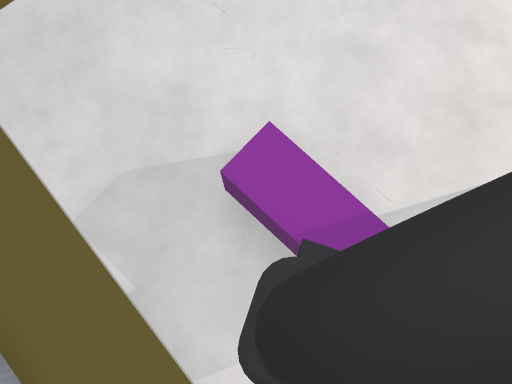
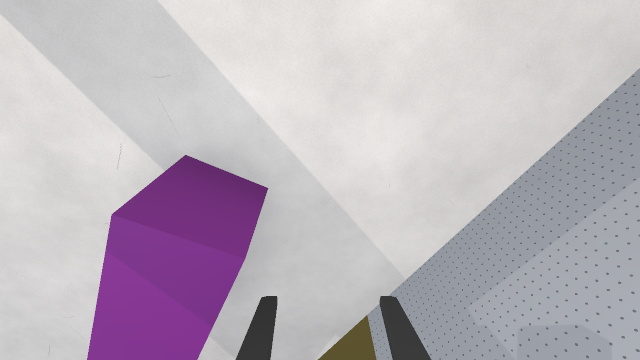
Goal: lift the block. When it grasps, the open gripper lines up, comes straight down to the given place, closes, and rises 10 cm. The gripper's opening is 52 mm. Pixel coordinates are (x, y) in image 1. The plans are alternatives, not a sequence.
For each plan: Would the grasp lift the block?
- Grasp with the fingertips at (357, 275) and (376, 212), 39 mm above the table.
No
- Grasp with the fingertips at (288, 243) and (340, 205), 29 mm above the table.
No
